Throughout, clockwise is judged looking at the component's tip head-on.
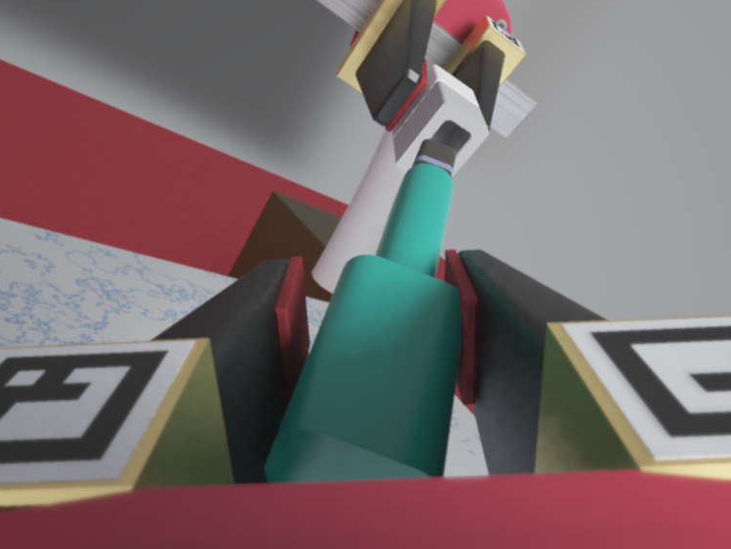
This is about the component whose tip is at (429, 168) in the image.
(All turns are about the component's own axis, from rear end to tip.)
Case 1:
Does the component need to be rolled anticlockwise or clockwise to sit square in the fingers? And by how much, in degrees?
Clockwise, 20°
